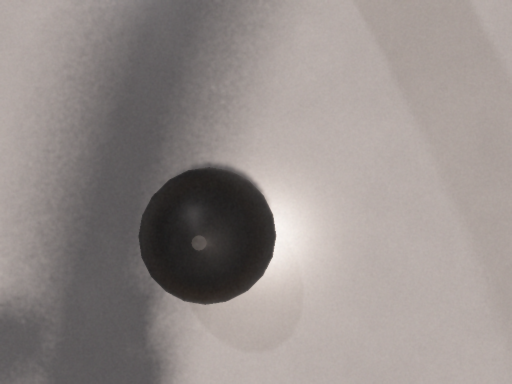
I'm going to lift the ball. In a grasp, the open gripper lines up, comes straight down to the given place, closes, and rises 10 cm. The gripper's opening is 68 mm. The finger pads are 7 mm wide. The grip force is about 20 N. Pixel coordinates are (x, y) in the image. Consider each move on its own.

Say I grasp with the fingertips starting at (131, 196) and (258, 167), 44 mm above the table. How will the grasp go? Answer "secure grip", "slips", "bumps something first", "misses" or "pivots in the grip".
slips

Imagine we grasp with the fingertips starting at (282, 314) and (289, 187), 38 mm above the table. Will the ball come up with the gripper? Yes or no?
No
